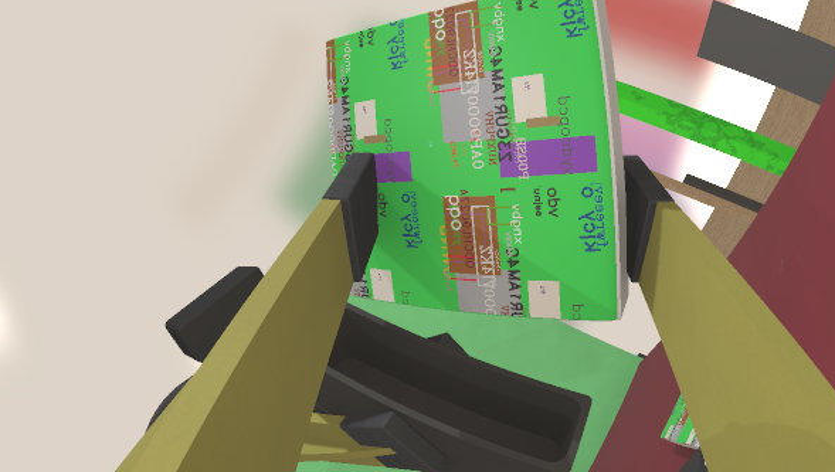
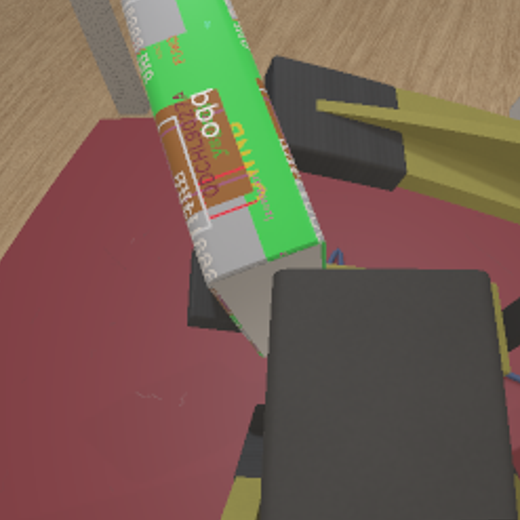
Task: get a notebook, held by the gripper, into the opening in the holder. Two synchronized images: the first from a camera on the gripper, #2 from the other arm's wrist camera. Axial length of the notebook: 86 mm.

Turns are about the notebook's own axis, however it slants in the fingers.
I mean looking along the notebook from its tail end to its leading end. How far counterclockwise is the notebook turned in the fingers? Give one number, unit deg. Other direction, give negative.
-26
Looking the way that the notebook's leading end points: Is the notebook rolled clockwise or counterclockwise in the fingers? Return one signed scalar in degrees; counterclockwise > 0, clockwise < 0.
-26
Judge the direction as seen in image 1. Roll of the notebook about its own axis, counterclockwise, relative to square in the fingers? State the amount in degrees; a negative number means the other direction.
-26
